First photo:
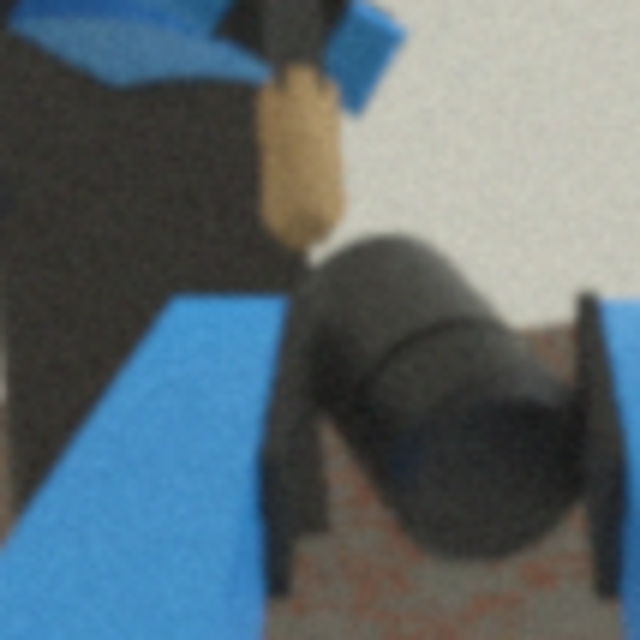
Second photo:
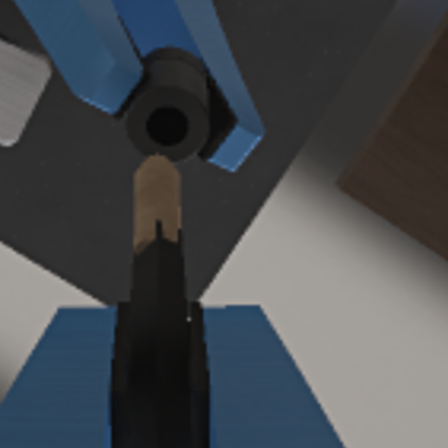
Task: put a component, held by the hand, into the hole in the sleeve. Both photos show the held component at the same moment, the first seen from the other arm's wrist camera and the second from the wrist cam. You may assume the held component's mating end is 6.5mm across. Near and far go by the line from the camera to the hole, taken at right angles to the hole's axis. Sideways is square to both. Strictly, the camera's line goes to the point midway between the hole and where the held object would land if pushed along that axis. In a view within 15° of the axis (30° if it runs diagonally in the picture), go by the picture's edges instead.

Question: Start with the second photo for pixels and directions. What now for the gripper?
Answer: Swing the component's back end 3 degrees left and 22 degrees to the near side, pivoting on its tip. Move the component 1.2 mm right and 0.6 mm to the near side. Then slide it straight in.
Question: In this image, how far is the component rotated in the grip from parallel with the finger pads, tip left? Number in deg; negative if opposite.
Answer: 0
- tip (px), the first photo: (306, 231)
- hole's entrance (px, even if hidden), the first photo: (375, 319)
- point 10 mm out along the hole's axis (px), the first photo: (333, 266)
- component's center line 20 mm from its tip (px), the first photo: (298, 80)
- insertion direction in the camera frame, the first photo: [0.35, 0.30, -0.89]
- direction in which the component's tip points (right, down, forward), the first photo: [0.09, 0.59, -0.80]
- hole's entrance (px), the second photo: (167, 126)
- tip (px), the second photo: (157, 163)
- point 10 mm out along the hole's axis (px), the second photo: (166, 149)
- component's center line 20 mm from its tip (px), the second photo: (157, 268)
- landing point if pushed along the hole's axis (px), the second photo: (159, 129)
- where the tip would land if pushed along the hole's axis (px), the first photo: (365, 306)
